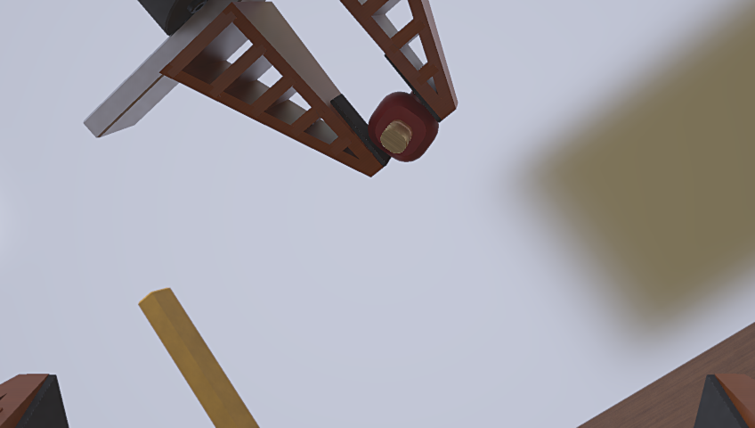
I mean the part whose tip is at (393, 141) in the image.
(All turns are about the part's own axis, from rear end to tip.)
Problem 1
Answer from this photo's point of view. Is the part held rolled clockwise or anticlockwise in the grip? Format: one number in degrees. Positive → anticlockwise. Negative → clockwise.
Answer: +15.0
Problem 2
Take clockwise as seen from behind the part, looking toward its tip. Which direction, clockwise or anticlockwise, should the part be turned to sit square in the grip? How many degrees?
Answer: 15.0 degrees anticlockwise
